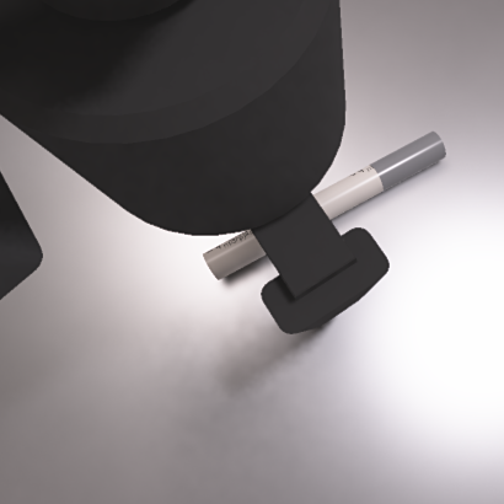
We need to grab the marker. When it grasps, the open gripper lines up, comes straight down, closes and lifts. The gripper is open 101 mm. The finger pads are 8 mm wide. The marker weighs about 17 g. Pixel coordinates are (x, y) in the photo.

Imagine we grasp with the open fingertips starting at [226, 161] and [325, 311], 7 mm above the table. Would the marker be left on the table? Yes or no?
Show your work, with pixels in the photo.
Way in: clear.
The fingers overlap it by 9 mm from their tips.
Width at the pads: 16 mm
Once gripped, the pads press on it head-on.
Weight: about 17 g
Center of mass: [328, 203], 33 mm horizontally from the middle of where it's gripped
The pads can hold that.
Answer: No
